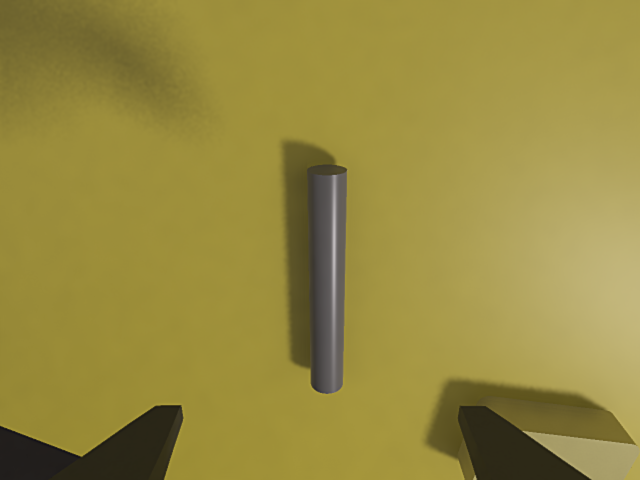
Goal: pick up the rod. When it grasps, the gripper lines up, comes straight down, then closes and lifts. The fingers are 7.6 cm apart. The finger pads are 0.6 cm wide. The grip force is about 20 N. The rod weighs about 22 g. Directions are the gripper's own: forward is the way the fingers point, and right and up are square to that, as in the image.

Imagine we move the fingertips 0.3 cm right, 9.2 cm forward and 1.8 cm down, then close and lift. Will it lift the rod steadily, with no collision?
Yes

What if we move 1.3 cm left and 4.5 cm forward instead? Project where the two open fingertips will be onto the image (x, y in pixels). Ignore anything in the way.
(180, 319) and (389, 319)
